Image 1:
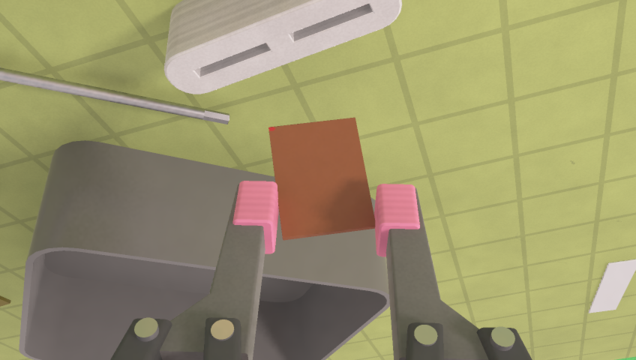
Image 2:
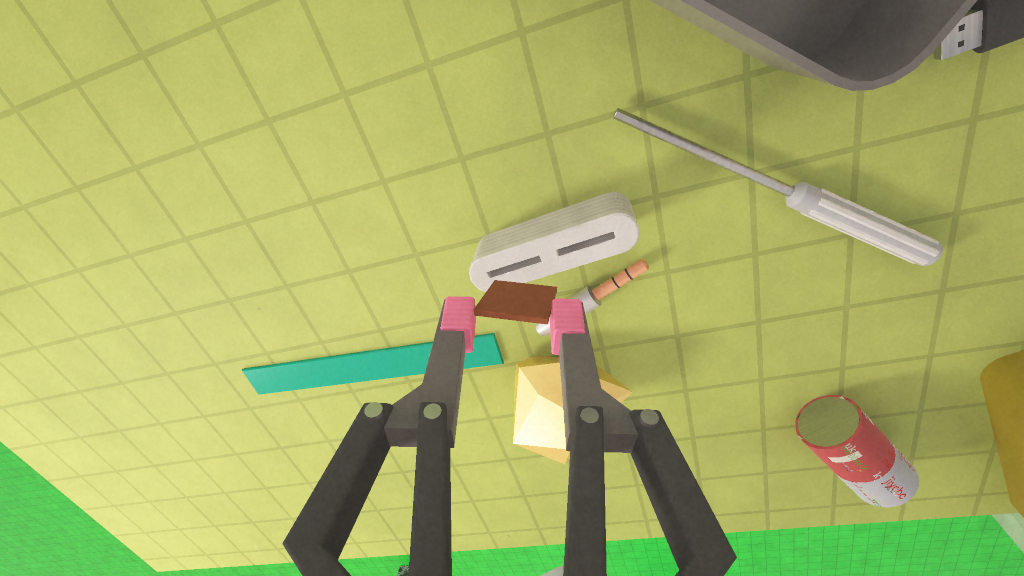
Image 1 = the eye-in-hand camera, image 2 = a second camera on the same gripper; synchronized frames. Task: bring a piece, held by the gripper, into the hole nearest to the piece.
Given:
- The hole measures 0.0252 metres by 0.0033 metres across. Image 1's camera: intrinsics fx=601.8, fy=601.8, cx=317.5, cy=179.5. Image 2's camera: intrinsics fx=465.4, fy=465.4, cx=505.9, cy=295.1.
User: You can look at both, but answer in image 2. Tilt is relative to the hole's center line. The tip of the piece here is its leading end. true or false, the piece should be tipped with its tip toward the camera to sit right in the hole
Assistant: true
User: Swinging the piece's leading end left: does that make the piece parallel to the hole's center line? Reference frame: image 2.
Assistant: yes
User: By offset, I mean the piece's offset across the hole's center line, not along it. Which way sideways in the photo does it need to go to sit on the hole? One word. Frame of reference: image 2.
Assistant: left
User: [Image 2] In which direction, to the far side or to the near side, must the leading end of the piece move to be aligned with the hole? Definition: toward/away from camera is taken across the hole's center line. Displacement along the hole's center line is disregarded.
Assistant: far side
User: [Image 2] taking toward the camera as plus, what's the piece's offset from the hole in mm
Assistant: +9.8 mm
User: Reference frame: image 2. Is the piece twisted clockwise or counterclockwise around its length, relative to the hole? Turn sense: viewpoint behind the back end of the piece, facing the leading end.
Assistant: clockwise
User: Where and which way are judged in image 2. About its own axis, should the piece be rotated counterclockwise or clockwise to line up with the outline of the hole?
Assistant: counterclockwise
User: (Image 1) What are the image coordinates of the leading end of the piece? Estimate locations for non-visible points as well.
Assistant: (312, 123)
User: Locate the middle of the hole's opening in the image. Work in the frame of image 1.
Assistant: (330, 23)
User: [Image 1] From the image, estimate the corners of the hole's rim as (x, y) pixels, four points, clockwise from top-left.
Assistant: (289, 34), (369, 4), (372, 12), (294, 42)
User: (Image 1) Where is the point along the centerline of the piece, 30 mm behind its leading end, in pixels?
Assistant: (328, 226)
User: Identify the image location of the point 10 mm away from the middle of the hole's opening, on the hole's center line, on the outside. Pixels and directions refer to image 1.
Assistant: (333, 47)
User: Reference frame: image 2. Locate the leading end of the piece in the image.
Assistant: (525, 285)
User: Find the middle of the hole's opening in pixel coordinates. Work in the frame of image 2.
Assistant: (514, 267)
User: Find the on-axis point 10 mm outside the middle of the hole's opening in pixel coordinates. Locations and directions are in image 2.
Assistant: (511, 278)
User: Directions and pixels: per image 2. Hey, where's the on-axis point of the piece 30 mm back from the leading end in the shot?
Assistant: (511, 314)
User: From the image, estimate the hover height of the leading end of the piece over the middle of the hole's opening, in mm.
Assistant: 30.4 mm
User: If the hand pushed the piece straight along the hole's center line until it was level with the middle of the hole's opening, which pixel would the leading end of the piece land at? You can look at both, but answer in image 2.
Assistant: (530, 250)
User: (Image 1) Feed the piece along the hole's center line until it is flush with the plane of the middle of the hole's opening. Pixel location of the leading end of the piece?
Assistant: (306, 47)
